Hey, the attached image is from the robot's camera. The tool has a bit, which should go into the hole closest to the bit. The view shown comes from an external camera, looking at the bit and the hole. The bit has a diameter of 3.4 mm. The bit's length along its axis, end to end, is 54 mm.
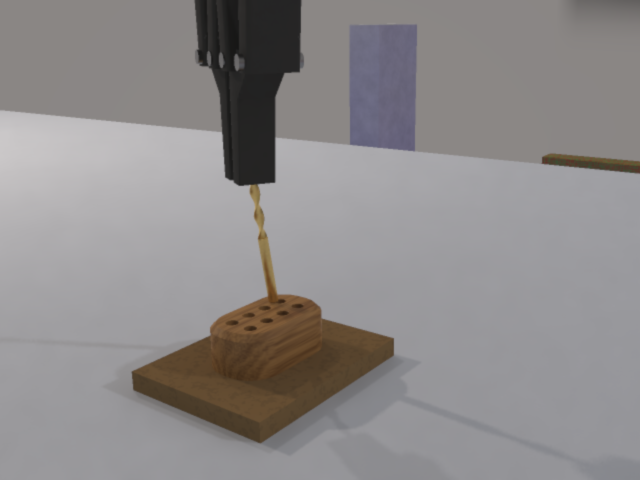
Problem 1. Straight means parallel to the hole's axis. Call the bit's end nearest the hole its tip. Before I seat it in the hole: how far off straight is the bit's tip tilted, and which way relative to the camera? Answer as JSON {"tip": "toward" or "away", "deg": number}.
{"tip": "away", "deg": 8.7}

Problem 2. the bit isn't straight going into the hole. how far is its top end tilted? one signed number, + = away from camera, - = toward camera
-8.7°

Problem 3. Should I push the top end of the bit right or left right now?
Right

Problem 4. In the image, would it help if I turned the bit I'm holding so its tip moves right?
No

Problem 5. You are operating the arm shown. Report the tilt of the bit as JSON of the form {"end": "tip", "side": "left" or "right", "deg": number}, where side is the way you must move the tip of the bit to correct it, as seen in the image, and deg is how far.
{"end": "tip", "side": "left", "deg": 6.7}

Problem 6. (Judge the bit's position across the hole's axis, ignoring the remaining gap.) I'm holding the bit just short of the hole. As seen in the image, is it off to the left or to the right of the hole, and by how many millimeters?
To the left, 2 mm

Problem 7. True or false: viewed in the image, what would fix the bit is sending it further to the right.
True
